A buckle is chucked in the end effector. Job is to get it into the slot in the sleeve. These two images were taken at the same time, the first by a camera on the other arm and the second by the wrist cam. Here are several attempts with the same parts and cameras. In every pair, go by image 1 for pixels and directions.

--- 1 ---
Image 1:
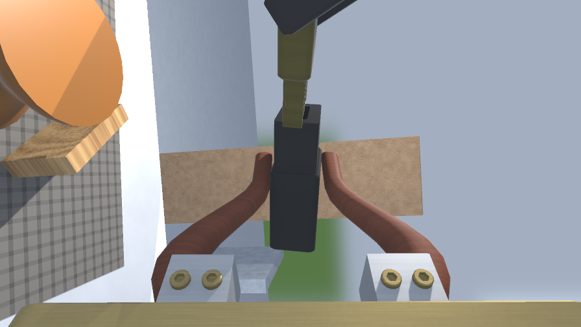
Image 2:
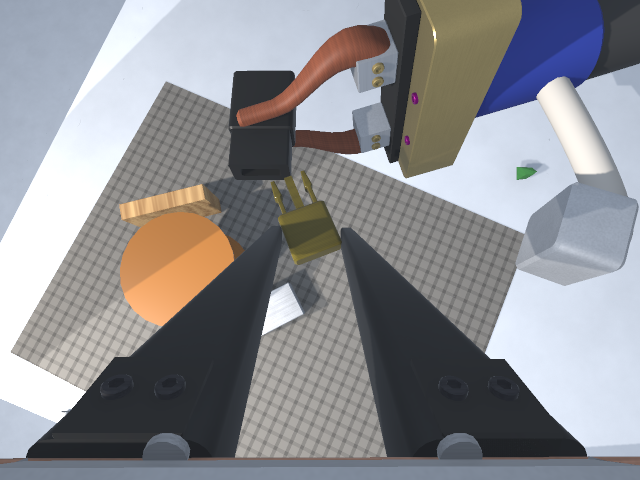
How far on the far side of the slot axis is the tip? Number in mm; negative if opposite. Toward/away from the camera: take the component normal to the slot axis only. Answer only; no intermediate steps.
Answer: -13
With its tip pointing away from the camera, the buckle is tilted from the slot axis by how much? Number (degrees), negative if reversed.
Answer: 22
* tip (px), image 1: (294, 111)
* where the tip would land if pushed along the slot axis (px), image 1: (294, 121)

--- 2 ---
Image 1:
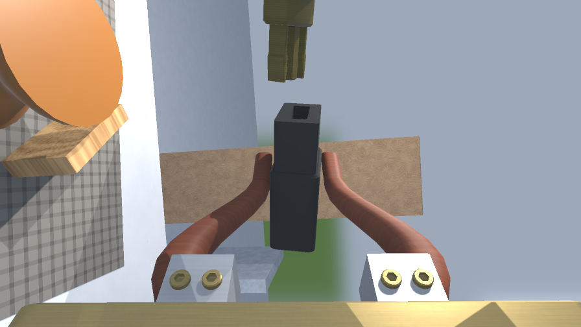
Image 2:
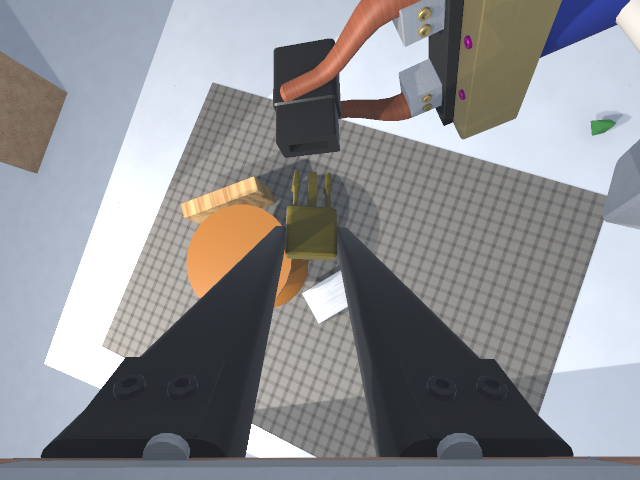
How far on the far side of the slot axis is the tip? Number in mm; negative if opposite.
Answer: 0
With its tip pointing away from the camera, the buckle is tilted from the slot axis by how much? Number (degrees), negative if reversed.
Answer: -1
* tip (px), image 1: (286, 79)
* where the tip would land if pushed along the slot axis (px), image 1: (286, 111)

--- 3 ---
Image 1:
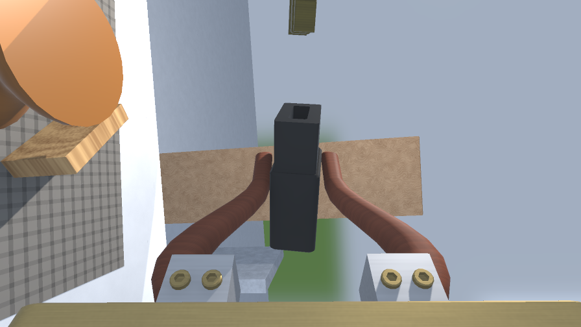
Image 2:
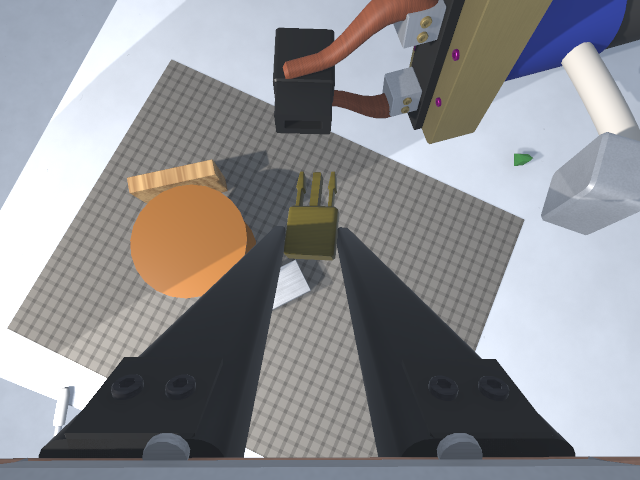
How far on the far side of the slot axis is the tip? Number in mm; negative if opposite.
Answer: -8
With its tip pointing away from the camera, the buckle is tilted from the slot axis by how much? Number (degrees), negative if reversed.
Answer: -5
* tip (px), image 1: (300, 33)
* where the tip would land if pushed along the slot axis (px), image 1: (297, 117)

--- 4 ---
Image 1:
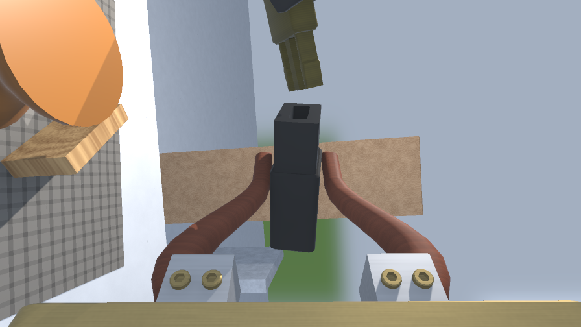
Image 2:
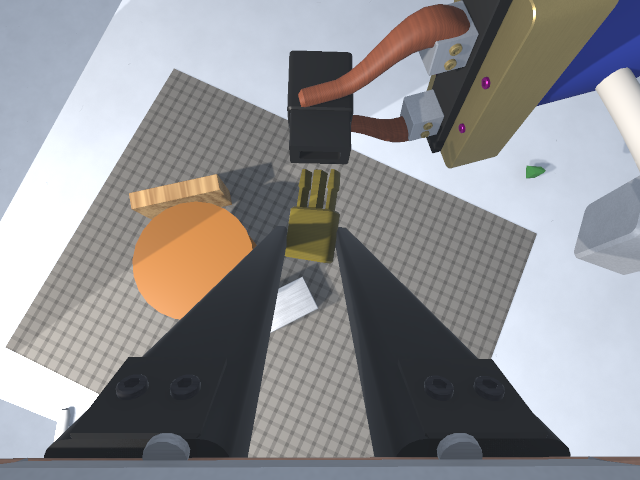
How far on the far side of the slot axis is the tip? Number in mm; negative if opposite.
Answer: -1
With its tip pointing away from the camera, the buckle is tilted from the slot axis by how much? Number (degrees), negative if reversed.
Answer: -9
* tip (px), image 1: (305, 88)
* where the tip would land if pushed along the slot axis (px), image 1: (304, 112)

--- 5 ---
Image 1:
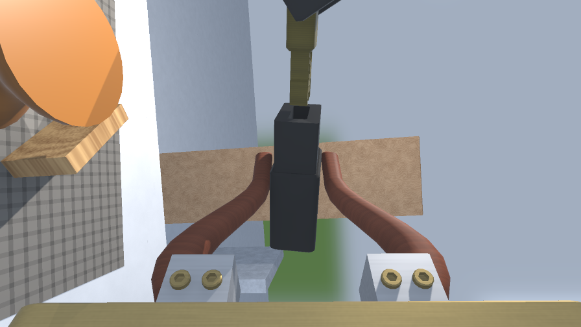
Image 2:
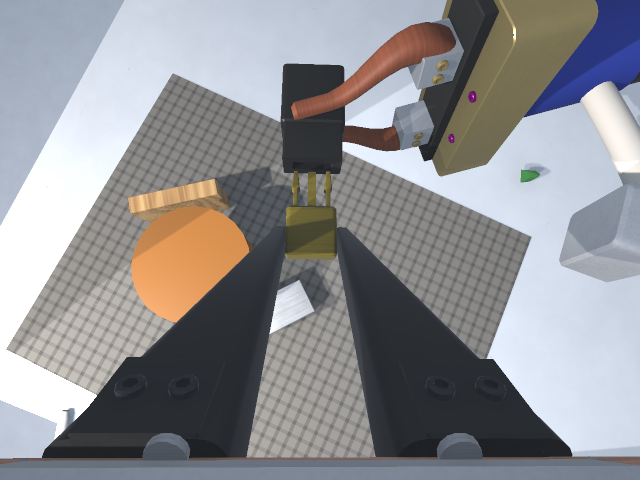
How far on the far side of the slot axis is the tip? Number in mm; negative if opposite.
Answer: 0
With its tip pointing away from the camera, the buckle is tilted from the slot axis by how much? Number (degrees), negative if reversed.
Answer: 0
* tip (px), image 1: (300, 100)
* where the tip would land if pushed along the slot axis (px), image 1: (299, 112)

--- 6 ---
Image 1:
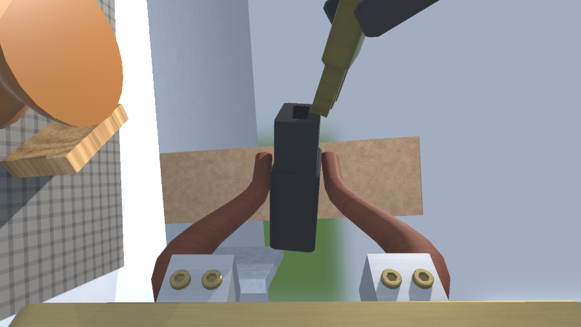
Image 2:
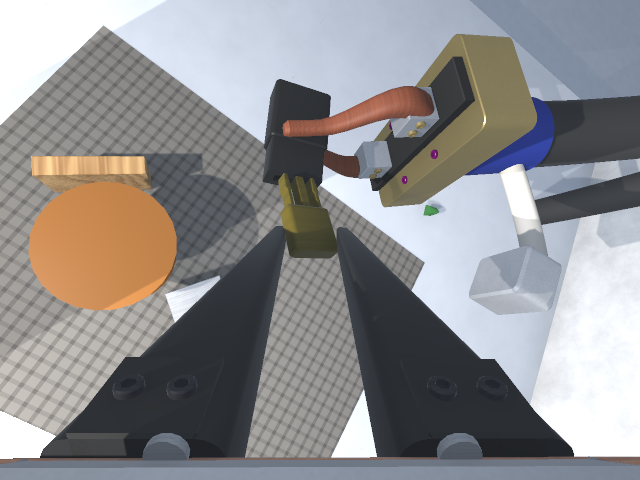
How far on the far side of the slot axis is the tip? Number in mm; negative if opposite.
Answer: 0
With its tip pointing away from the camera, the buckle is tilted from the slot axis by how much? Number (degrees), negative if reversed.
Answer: 14
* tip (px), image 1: (324, 105)
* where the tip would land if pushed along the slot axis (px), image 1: (323, 113)
